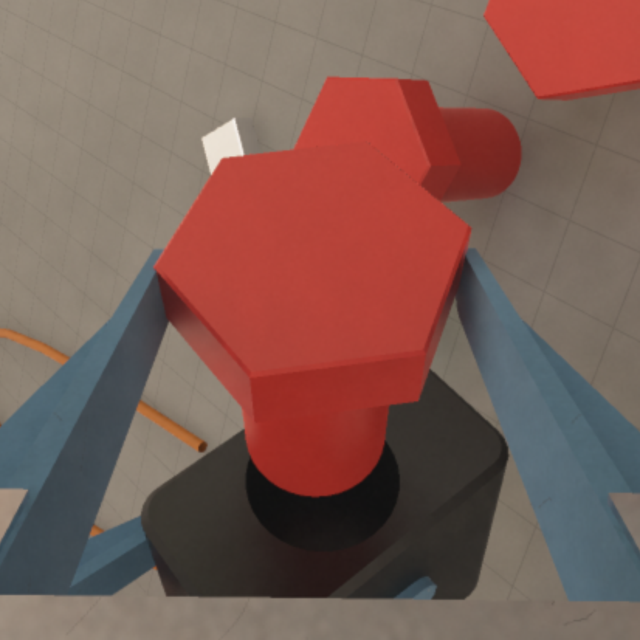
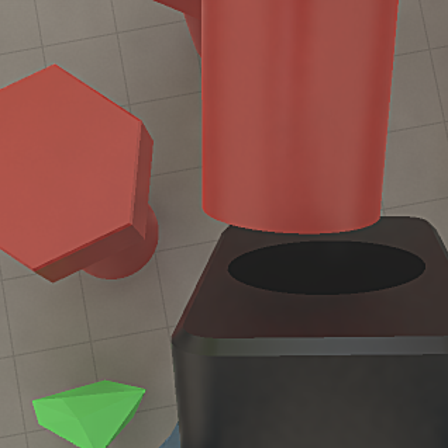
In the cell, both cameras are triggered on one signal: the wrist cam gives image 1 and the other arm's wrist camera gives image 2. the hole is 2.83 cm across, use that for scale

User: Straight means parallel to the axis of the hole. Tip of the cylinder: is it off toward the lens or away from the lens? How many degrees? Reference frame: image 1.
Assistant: Away from the lens, 4°
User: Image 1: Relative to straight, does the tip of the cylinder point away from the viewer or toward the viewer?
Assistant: away
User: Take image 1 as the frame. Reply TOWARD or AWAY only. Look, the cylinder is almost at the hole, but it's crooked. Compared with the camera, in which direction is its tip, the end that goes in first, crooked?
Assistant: AWAY
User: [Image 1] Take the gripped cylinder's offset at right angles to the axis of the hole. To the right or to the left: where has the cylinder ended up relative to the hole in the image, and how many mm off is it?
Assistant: To the left, 1 mm
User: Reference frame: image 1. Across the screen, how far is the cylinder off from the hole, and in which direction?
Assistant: 1 mm to the left
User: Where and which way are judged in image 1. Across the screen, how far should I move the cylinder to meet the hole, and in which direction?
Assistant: 1 mm to the right
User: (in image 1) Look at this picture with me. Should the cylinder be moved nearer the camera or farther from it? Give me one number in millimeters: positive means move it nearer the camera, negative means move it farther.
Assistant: +5 mm
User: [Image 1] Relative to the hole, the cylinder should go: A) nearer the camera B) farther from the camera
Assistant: A
